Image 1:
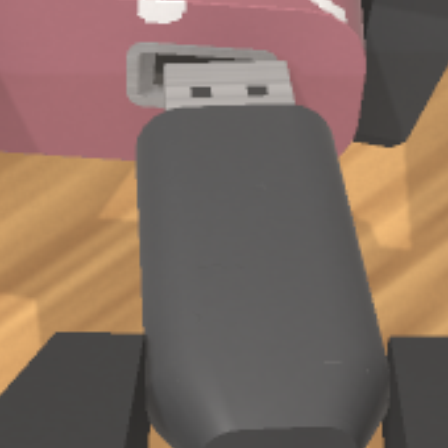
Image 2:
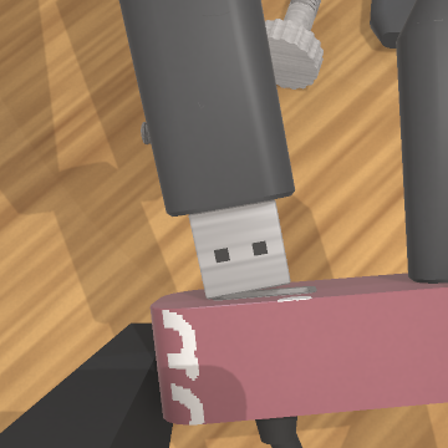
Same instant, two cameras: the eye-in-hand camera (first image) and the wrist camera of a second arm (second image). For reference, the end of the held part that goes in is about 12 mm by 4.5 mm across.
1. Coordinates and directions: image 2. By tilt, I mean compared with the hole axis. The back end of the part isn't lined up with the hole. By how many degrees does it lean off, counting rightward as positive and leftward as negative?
-5.9°
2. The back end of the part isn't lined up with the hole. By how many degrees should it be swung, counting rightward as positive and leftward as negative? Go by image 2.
+5.9°
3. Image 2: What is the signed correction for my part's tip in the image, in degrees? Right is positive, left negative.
-5.9°
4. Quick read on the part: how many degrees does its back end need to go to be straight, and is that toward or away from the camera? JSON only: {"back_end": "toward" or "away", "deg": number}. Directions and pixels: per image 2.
{"back_end": "away", "deg": 1.6}
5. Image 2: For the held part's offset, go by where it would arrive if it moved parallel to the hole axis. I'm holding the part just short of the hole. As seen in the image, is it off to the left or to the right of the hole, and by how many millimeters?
To the left, 2.2 mm
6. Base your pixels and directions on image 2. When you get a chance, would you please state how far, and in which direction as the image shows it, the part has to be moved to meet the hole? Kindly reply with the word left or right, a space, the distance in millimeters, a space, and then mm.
right 2.2 mm
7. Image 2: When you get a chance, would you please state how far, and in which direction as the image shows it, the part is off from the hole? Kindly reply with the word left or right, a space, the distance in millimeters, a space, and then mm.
left 2.2 mm
